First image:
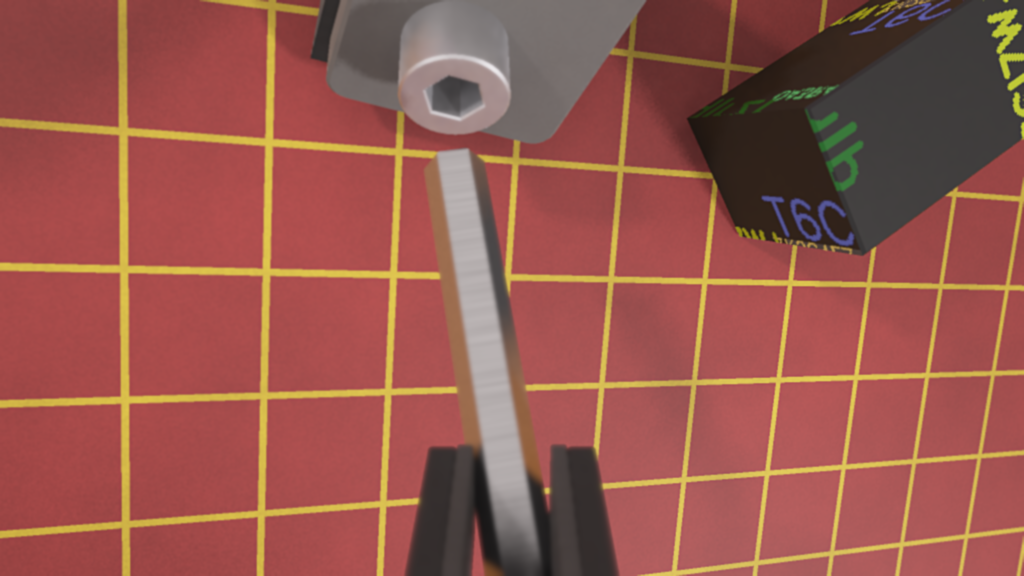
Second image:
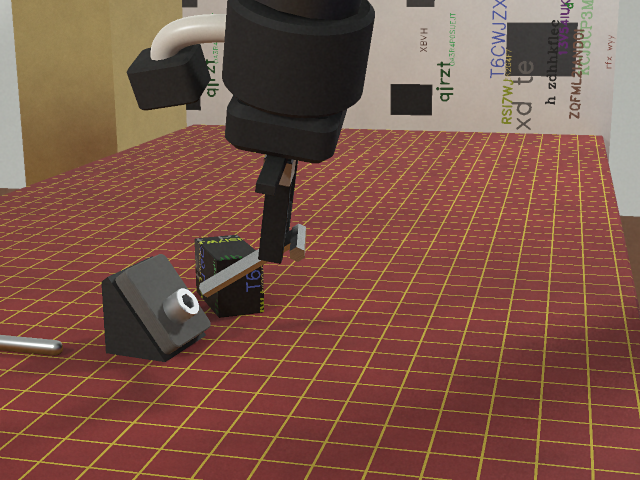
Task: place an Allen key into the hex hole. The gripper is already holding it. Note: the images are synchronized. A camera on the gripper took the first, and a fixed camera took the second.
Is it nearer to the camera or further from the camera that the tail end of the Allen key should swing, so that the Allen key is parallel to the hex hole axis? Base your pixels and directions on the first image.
nearer

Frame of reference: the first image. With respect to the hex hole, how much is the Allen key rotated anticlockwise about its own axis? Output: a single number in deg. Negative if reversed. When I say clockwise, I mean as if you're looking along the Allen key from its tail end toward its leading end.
23

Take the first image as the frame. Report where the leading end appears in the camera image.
(453, 161)

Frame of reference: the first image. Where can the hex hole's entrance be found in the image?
(454, 98)

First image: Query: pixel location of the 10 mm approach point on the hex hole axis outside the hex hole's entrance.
(454, 147)

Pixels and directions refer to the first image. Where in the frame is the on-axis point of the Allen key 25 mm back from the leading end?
(479, 316)

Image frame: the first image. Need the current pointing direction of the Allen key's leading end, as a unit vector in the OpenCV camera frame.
[-0.17, -0.92, 0.35]

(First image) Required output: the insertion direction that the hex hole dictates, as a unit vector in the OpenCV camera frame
[-0.03, -0.87, 0.49]

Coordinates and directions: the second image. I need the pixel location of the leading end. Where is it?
(203, 290)

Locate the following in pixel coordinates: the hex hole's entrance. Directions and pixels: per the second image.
(188, 301)

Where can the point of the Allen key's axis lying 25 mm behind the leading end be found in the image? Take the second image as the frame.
(237, 270)

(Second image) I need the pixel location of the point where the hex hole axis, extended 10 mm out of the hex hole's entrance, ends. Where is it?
(199, 292)

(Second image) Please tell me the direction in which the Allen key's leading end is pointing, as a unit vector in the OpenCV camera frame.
[-0.83, 0.48, 0.27]

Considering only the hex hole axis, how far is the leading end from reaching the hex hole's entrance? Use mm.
12.6 mm

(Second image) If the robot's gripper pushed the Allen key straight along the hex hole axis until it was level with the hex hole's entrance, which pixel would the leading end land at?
(188, 301)

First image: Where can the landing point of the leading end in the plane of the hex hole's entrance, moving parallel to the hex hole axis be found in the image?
(453, 99)

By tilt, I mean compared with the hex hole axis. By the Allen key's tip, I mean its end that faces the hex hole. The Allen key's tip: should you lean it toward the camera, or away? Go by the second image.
away

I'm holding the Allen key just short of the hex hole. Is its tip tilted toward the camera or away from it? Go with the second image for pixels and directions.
Toward the camera.
